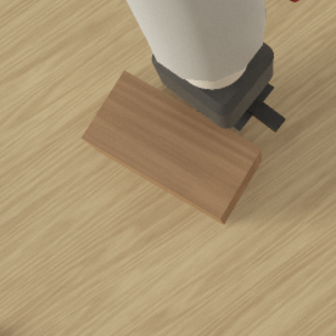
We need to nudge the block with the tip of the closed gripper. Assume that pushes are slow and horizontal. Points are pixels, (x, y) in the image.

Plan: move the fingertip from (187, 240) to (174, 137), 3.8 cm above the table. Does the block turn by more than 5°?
Yes.
